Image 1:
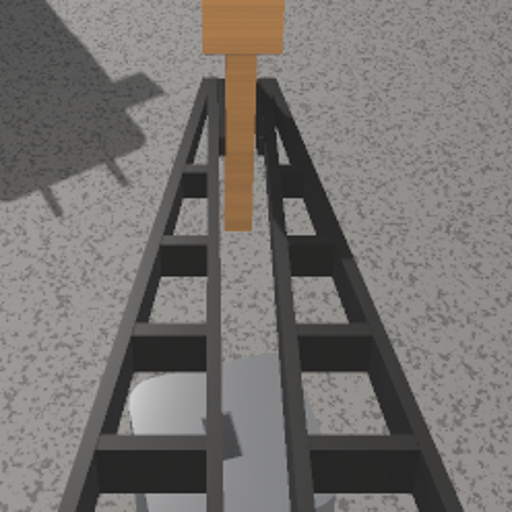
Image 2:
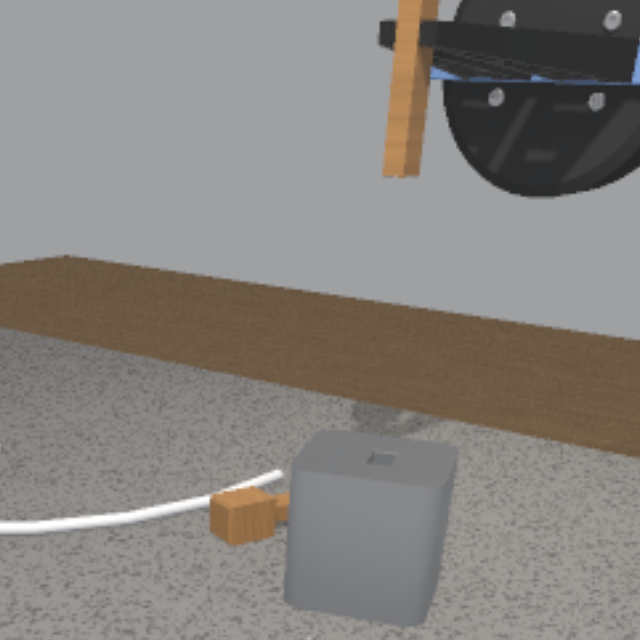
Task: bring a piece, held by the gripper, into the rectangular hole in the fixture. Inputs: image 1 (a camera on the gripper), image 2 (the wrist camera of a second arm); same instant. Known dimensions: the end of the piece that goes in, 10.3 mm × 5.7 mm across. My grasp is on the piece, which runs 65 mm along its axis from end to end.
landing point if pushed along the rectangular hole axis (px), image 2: (371, 457)
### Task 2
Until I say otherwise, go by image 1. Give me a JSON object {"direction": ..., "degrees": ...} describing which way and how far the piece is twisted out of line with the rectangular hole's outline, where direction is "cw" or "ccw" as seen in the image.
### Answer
{"direction": "cw", "degrees": 14}
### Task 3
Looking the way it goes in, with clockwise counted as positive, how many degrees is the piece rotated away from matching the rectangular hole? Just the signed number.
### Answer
+14
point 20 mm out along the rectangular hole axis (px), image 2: (389, 389)
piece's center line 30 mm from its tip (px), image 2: (416, 31)
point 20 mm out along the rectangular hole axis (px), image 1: (222, 383)
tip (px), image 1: (237, 213)
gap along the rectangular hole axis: 73.2 mm
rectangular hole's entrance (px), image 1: (222, 436)
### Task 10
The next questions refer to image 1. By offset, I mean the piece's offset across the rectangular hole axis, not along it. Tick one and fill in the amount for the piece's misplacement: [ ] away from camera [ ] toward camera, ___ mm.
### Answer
Away from camera, 1.7 mm
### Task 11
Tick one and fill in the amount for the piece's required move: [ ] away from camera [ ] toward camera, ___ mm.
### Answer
Toward camera, 1.7 mm
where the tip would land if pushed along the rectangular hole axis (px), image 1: (233, 430)
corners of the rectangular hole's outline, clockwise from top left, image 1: (203, 418), (229, 412), (241, 454), (214, 461)
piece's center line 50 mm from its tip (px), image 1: (241, 12)
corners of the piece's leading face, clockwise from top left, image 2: (382, 176), (398, 174), (419, 176), (402, 177)
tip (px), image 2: (400, 176)
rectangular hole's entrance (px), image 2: (381, 457)
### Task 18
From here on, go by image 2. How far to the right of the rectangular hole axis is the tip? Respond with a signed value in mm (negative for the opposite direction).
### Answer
-3.2
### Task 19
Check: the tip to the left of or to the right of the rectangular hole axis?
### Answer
left
